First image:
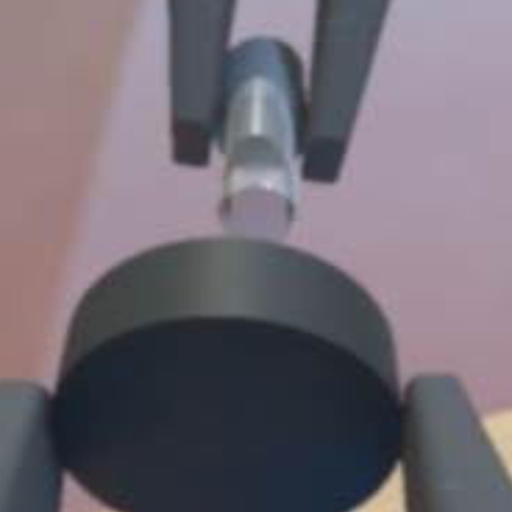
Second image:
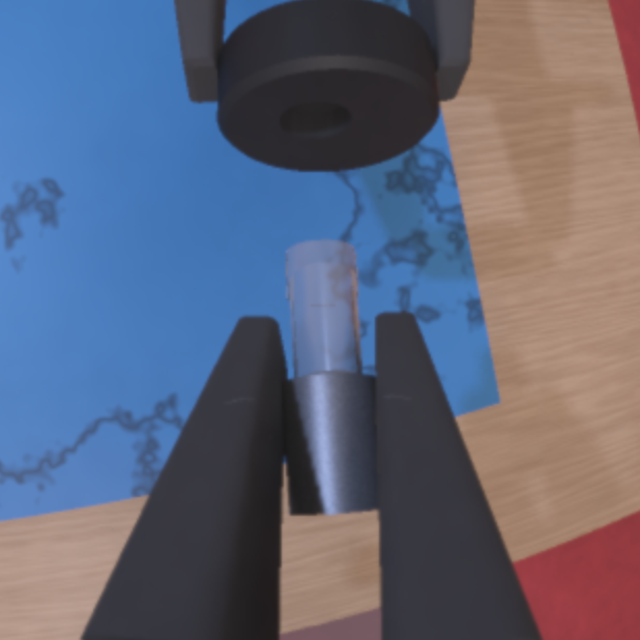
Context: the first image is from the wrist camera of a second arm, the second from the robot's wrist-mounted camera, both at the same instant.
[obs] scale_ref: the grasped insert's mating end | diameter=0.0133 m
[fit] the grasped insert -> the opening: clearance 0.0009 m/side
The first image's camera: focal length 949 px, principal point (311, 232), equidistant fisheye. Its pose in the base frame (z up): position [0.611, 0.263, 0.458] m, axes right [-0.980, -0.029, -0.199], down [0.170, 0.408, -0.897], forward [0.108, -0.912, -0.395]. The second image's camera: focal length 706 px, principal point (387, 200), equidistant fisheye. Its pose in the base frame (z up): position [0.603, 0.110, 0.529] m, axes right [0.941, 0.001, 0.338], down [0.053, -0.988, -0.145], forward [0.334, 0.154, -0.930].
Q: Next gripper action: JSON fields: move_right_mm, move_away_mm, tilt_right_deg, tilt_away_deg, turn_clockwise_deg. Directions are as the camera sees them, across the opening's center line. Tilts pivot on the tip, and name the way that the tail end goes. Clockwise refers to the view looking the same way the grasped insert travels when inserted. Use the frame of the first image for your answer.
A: {"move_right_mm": -0.4, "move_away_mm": 0.3, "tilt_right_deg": 0, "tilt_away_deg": 0, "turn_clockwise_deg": 0}
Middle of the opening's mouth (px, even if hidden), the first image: (250, 343)
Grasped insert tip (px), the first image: (257, 217)
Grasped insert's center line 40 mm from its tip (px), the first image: (262, 93)
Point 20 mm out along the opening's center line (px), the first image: (253, 251)
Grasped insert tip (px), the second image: (320, 251)
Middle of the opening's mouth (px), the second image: (315, 120)
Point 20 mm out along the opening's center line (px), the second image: (320, 210)
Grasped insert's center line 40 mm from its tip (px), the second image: (334, 465)
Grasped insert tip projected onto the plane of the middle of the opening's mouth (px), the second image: (313, 119)
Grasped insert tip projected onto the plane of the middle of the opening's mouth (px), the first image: (253, 341)
